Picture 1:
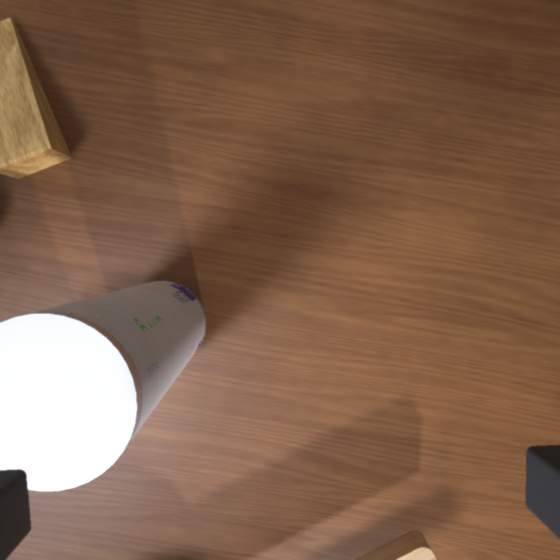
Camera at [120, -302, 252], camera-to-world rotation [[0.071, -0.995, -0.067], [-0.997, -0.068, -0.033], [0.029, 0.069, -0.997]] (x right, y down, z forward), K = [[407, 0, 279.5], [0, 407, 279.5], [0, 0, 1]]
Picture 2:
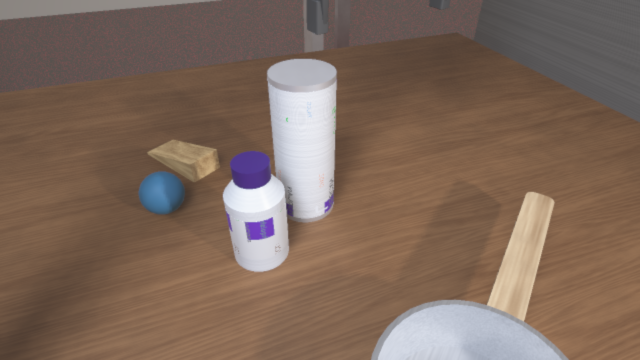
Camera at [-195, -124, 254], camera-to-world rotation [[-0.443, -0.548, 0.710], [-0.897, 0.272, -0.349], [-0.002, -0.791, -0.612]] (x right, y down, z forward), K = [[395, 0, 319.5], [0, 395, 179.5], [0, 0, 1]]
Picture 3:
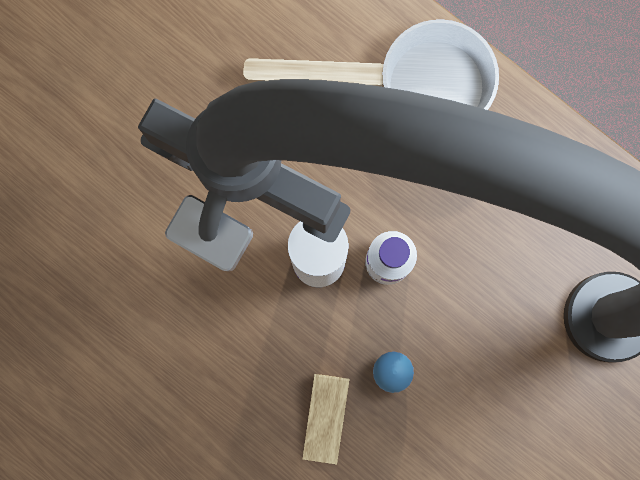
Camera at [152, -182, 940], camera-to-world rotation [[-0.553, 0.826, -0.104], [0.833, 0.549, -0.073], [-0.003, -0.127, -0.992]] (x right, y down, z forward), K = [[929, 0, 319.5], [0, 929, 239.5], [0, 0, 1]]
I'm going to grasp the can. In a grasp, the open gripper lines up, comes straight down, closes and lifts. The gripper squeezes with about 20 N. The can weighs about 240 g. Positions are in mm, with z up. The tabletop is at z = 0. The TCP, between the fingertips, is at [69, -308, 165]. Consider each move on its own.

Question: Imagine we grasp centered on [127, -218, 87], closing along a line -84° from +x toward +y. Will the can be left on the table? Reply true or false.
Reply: true

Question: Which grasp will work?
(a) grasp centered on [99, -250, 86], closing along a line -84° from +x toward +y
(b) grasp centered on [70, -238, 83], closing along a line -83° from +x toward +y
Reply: (b)

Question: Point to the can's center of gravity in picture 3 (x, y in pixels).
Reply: [318, 254]

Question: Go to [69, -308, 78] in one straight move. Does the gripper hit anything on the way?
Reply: Yes

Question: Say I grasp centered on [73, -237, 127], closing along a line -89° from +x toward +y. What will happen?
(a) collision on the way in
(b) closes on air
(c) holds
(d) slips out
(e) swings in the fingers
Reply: c

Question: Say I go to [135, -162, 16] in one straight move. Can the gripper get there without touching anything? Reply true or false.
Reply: false

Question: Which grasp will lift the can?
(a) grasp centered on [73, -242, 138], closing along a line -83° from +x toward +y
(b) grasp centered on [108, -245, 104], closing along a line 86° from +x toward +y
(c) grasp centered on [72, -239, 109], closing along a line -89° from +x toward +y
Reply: (c)

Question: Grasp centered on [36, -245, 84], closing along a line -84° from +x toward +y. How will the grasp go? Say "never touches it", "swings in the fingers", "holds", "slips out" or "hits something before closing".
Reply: hits something before closing

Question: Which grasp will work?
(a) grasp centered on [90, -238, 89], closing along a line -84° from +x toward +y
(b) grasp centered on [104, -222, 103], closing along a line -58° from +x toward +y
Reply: (a)

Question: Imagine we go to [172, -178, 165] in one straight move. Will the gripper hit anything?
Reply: No
